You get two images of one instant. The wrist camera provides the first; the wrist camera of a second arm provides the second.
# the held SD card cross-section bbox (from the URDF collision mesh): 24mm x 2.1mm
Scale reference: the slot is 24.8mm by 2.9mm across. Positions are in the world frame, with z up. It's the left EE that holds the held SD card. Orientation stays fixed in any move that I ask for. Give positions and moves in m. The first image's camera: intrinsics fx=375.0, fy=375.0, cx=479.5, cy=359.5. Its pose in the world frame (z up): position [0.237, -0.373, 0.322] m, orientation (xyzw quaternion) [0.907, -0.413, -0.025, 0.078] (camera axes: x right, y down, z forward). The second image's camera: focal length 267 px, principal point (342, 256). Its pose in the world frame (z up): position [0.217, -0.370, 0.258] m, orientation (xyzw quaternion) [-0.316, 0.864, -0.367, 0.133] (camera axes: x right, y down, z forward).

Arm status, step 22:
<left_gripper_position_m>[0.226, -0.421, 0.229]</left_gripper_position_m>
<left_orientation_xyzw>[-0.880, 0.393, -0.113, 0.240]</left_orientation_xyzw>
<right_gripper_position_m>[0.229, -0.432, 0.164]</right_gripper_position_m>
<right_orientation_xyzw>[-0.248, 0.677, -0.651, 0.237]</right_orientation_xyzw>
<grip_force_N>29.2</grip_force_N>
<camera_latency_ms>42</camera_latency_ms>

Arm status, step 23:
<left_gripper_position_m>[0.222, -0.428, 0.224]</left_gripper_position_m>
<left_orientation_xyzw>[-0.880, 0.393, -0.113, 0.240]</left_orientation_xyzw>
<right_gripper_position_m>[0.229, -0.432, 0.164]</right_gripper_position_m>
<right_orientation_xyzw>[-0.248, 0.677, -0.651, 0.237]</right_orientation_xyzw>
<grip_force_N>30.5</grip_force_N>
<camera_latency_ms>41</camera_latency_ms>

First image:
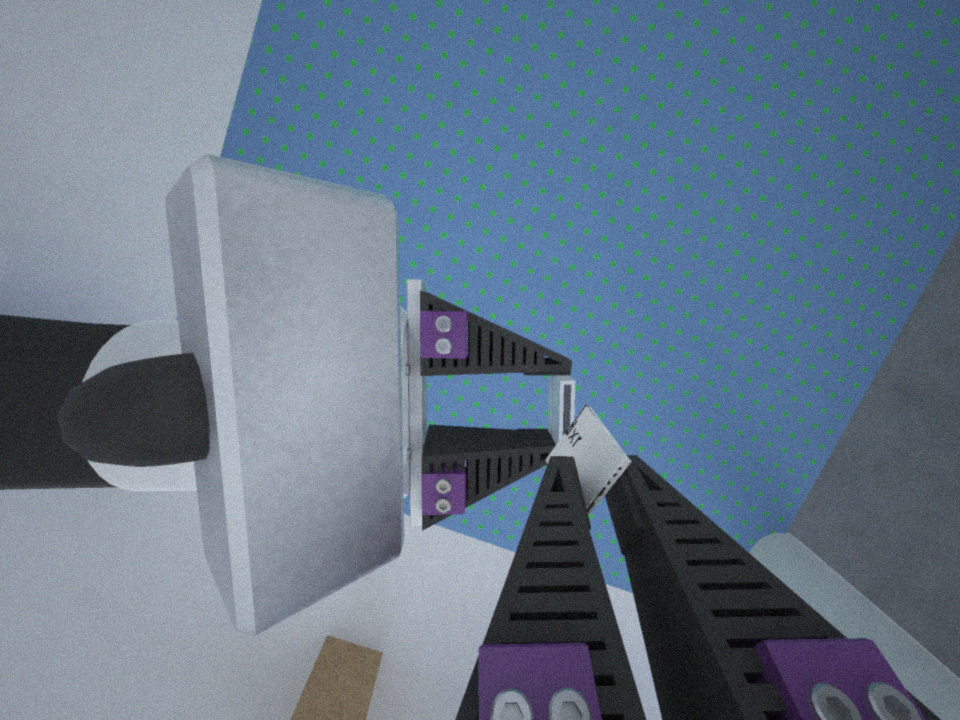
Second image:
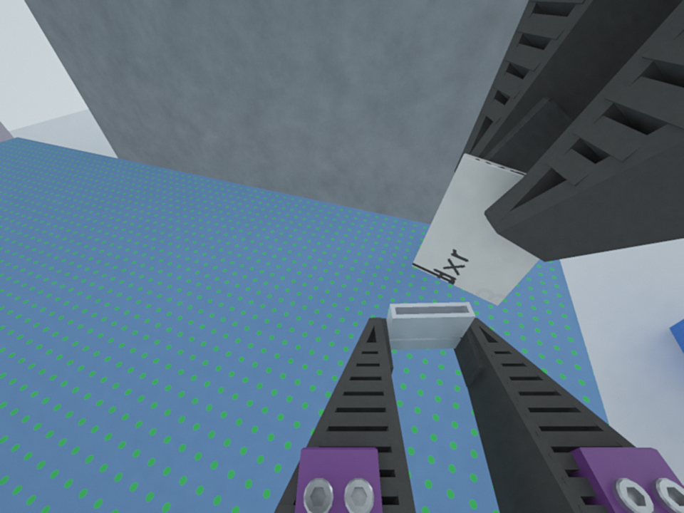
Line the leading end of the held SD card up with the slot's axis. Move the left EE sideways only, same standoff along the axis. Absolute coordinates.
[0.225, -0.431, 0.224]
